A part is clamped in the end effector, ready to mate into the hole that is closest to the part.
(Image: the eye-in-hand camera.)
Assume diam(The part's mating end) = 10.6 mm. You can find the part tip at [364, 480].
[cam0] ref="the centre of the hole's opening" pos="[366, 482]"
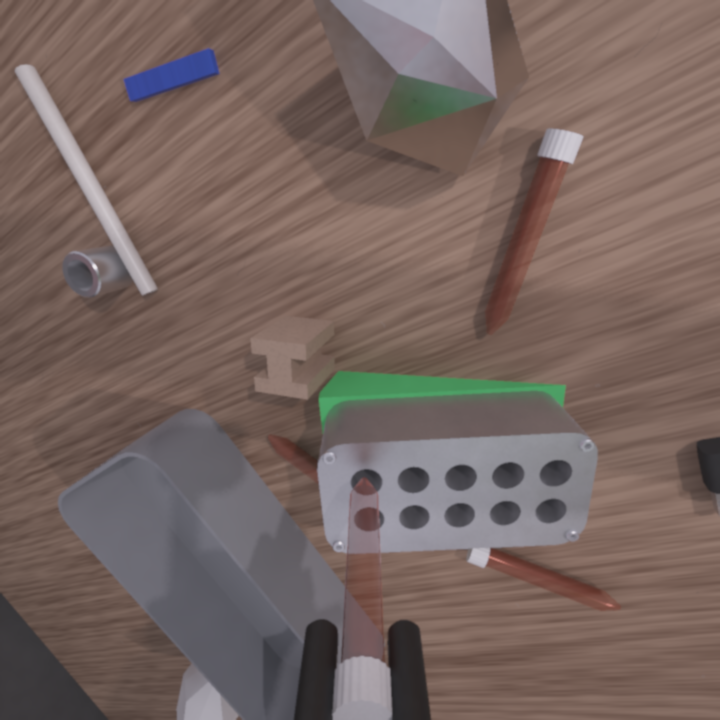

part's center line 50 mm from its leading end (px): [363, 590]
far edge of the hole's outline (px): [366, 495]
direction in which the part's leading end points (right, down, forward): [0.00, -0.38, 0.93]
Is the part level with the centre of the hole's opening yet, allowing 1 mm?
no
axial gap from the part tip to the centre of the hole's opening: 5 mm
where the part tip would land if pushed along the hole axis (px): [364, 472]
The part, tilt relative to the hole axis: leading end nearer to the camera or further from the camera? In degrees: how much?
0°
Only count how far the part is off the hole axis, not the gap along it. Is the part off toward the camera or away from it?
toward
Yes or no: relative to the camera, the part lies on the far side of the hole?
No
